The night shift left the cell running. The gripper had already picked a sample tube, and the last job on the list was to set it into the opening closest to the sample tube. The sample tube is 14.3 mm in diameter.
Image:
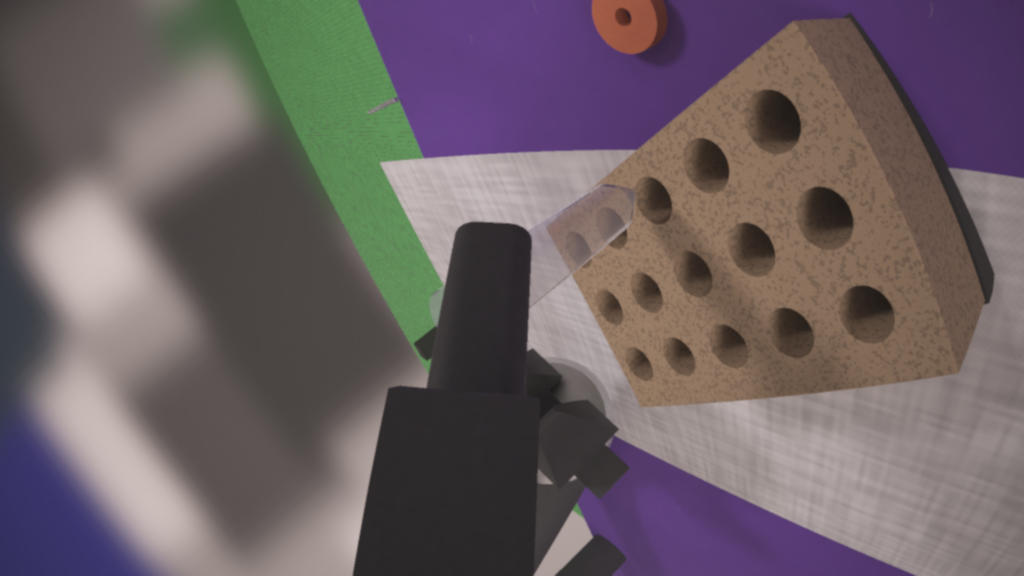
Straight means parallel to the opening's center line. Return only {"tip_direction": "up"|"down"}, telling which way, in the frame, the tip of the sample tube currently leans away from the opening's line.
{"tip_direction": "up"}
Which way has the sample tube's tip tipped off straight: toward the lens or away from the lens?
Away from the lens, by 17°.
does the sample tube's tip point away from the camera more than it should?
yes
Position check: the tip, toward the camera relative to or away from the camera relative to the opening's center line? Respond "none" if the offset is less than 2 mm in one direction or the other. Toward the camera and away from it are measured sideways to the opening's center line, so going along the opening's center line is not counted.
away
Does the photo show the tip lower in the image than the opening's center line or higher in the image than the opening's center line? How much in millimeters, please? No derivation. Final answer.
higher, 4.8 mm
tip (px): [630, 193]
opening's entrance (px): [652, 200]
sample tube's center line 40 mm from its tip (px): [555, 248]
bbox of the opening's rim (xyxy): [634, 176, 672, 224]
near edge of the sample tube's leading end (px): [634, 191]
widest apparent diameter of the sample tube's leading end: 12 px
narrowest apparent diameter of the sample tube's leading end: 10 px
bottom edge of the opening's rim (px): [663, 223]
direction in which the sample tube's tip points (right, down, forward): [0.61, -0.46, 0.64]
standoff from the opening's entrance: 3.7 mm
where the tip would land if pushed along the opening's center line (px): [638, 189]
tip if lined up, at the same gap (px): [644, 204]
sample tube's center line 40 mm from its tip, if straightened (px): [520, 243]
